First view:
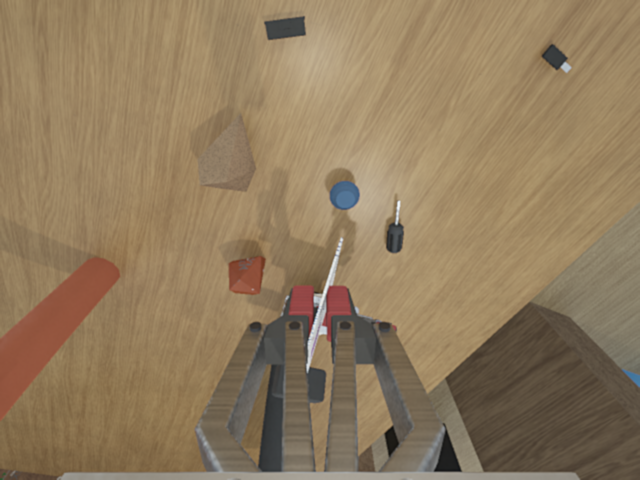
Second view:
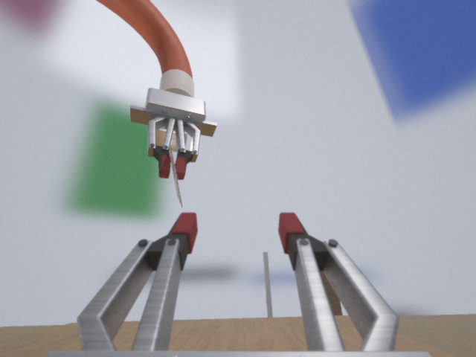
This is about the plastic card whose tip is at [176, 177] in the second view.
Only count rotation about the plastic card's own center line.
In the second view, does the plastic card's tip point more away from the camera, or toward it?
Toward
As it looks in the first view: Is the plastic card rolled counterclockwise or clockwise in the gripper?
Clockwise
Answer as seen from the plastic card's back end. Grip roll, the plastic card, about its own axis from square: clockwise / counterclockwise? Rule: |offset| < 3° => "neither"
Clockwise
